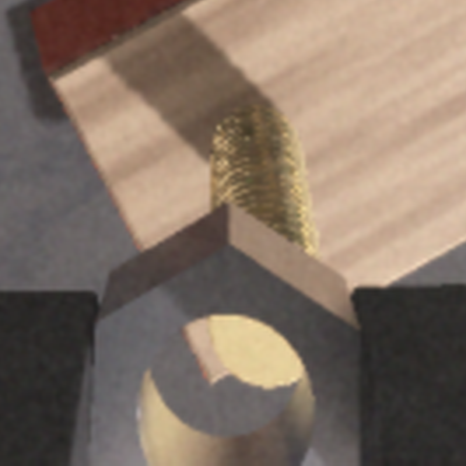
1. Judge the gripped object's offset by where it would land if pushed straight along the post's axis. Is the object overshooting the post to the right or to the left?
left
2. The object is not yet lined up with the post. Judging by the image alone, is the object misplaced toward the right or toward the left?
Toward the left
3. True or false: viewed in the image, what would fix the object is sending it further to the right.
True
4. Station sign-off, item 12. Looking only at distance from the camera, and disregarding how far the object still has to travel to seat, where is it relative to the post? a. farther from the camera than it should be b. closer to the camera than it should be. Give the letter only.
b
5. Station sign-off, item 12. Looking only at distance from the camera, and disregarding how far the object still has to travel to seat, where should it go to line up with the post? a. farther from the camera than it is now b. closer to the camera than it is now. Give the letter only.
a
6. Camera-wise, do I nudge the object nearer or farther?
farther
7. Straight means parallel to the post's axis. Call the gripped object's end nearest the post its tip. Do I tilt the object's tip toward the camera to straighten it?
Yes.
